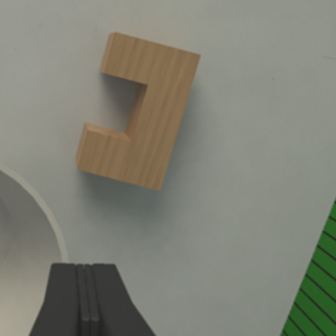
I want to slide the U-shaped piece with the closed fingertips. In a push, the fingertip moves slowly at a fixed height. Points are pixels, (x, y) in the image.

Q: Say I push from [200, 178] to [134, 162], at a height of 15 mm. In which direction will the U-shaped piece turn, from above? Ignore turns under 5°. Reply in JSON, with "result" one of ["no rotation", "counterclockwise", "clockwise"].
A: {"result": "clockwise"}
